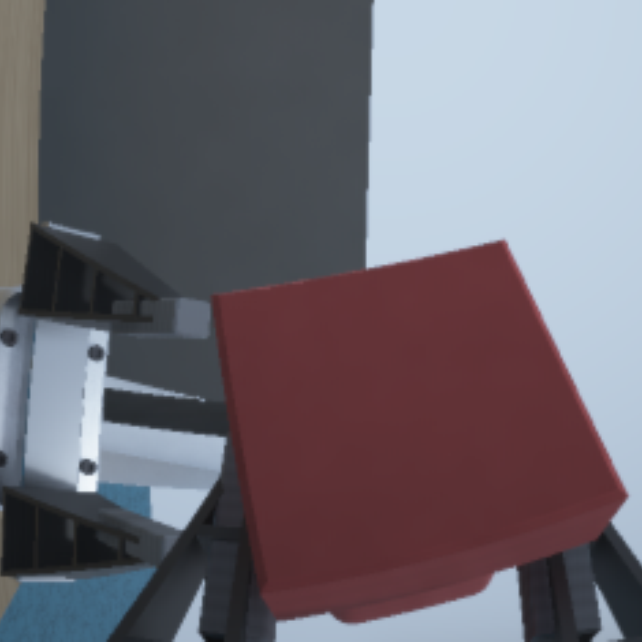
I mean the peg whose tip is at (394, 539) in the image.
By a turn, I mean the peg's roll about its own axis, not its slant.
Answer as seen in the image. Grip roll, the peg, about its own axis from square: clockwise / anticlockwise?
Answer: Anticlockwise
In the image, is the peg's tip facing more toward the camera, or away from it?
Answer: Away
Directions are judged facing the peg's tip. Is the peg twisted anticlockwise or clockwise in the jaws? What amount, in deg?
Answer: Clockwise, 14.5°
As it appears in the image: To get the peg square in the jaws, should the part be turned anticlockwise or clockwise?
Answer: Clockwise
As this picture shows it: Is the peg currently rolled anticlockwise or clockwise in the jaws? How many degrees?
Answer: Anticlockwise, 14.5°
